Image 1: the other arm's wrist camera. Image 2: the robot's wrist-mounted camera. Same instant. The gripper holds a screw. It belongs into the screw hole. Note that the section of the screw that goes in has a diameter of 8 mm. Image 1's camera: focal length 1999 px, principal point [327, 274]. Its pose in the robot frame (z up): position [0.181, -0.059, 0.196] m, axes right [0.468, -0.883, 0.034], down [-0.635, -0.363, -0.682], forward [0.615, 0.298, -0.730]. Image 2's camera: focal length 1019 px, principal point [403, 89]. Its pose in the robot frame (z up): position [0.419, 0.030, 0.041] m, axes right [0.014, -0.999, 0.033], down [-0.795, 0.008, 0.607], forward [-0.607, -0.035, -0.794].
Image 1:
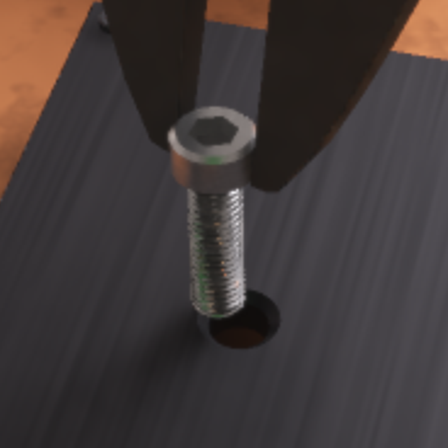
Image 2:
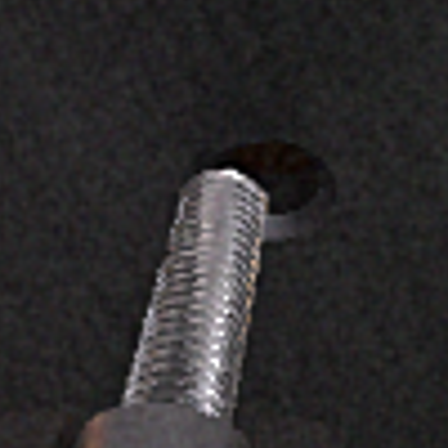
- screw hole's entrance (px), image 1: [238, 318]
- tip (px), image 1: [217, 301]
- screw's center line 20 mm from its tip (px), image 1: [215, 201]
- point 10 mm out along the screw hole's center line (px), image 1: [239, 273]
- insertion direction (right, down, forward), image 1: [-0.03, 0.68, 0.73]
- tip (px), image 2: [224, 201]
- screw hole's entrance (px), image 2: [268, 191]
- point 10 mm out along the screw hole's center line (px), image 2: [260, 273]
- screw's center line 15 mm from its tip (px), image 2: [196, 328]
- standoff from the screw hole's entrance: 1.6 mm
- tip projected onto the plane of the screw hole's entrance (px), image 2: [226, 189]
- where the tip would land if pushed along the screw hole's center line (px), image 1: [218, 308]
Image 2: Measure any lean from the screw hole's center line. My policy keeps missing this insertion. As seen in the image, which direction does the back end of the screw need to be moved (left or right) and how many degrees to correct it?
Right, 3 degrees
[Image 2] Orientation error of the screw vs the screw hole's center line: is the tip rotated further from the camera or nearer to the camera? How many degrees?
further, 2 deg
